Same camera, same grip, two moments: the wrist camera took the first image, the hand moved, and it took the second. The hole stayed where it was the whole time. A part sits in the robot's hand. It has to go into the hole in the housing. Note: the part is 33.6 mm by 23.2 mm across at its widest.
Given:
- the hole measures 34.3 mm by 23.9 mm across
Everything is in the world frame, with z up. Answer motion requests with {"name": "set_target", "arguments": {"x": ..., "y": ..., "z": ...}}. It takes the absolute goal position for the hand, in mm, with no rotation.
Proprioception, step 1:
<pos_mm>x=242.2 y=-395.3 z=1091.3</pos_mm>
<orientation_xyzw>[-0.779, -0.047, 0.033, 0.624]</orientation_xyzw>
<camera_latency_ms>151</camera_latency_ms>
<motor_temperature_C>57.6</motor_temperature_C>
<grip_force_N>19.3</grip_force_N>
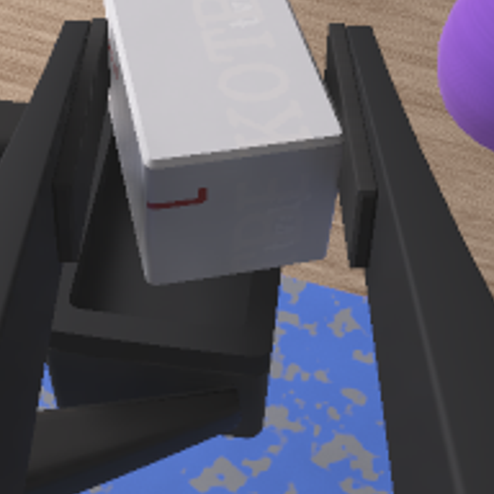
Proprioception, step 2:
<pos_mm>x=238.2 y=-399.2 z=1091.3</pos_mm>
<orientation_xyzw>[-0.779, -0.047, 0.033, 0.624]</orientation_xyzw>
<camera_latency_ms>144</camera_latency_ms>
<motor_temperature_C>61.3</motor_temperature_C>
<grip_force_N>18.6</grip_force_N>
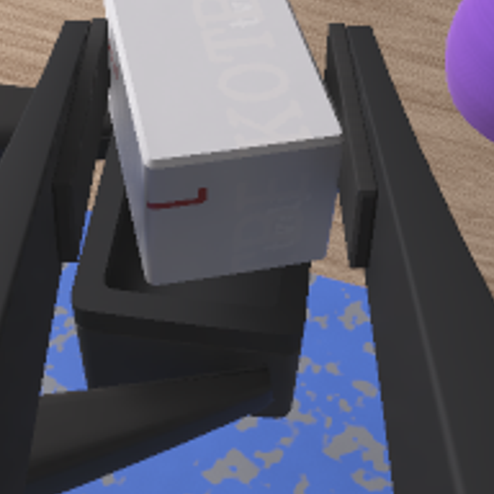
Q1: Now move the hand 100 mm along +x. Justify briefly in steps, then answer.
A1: Now at x=238.2 y=-399.2 z=1091.3
Move by x=100.0 y=0.0 z=0.0
x: 238.2 + 100.0 = 338.2
y: -399.2 + 0.0 = -399.2
z: 1091.3 + 0.0 = 1091.3
Answer: {"name": "set_target", "arguments": {"x": 338.2, "y": -399.2, "z": 1091.3}}

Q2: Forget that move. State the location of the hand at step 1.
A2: x=242.2 y=-395.3 z=1091.3

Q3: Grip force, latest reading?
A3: 18.6 N
